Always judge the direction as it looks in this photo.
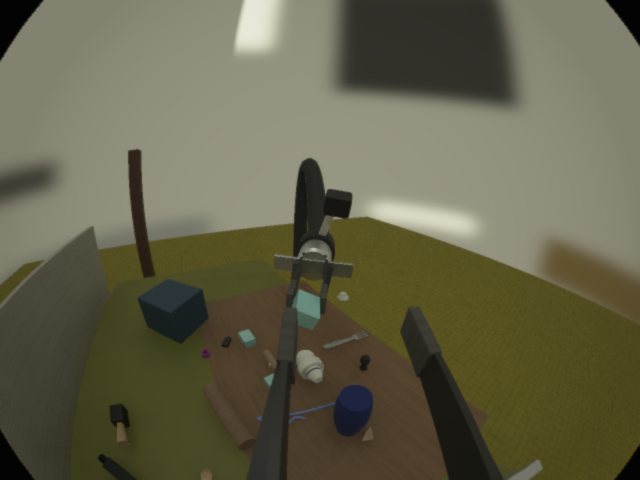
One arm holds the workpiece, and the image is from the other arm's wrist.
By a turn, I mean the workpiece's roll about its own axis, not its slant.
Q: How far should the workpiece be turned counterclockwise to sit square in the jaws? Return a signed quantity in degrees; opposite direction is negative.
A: 19.9

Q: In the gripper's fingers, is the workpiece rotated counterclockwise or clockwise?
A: Clockwise
